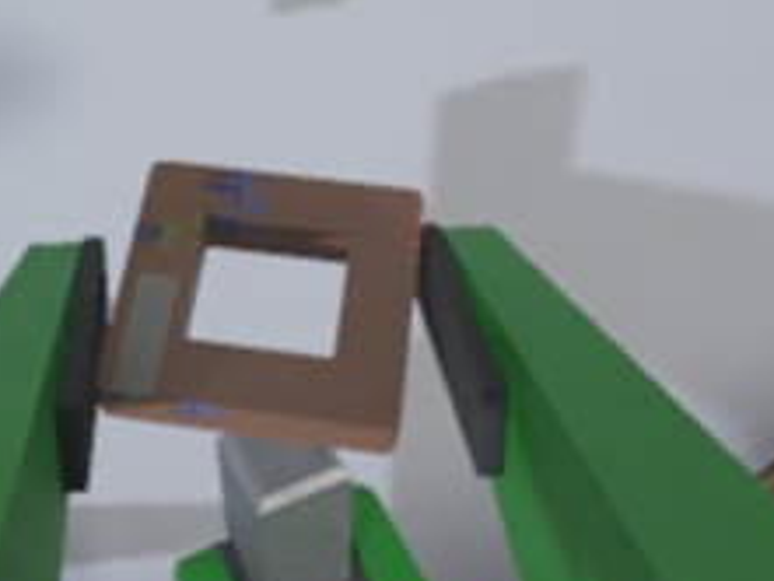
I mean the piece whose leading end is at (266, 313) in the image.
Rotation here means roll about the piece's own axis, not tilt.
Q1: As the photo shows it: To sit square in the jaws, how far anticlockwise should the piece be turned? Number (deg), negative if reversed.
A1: 12

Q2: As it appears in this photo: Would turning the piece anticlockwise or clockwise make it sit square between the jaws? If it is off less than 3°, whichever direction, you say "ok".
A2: Anticlockwise

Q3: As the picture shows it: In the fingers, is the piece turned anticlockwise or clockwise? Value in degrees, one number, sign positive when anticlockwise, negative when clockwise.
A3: -12
